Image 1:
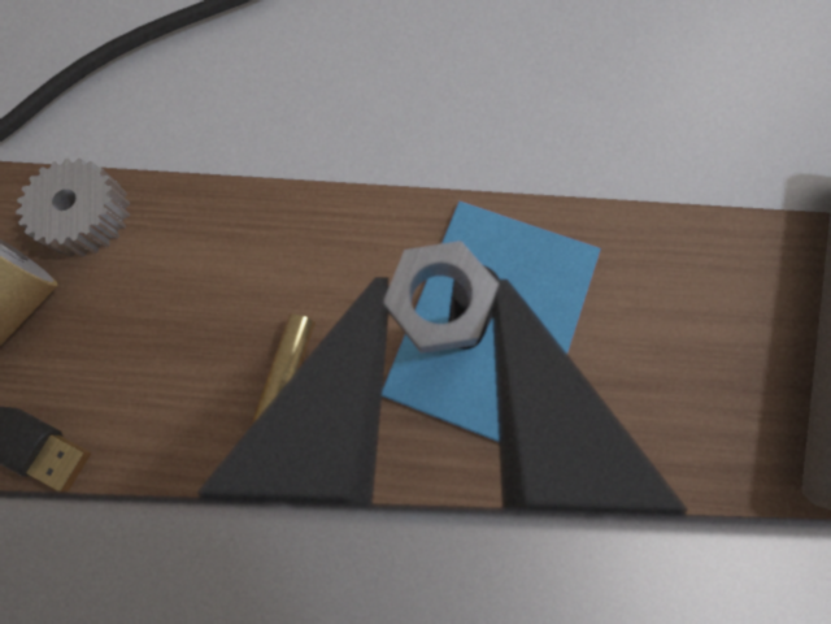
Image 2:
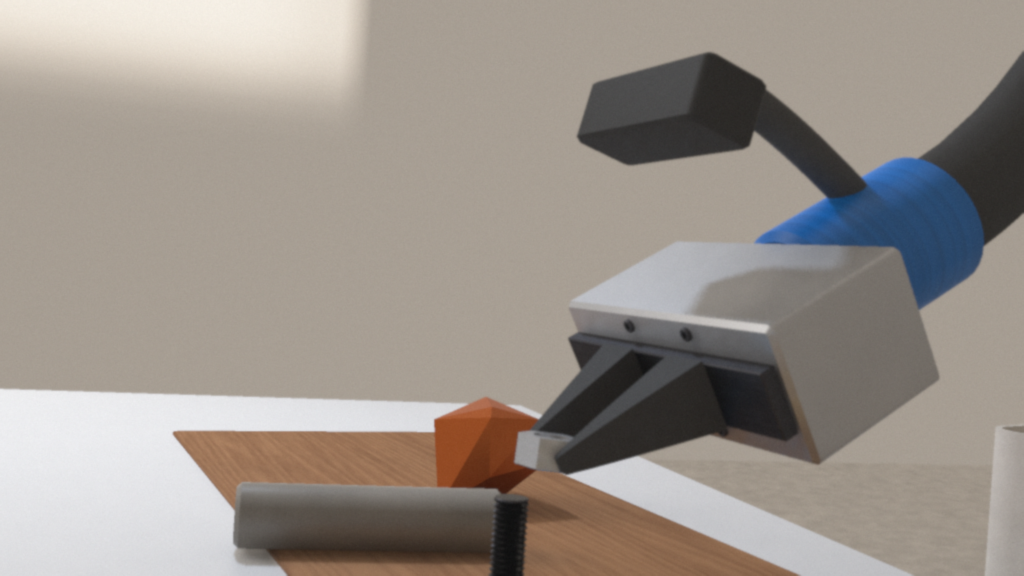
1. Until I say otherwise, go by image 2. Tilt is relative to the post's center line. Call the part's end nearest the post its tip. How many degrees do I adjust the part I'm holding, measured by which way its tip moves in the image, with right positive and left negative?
4°

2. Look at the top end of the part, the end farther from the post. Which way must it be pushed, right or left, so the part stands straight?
Left

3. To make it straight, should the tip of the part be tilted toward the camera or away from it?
The tip should be tilted 2° away from the camera.

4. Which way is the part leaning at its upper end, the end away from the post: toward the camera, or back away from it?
Back away from it

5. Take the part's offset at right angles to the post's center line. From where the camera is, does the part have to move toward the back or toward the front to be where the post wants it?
back

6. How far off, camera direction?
3.8 mm too close to the camera.

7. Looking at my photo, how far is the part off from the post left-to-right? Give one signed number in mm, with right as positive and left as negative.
+11.1 mm

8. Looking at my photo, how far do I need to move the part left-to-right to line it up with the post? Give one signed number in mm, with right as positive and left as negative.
-11.1 mm
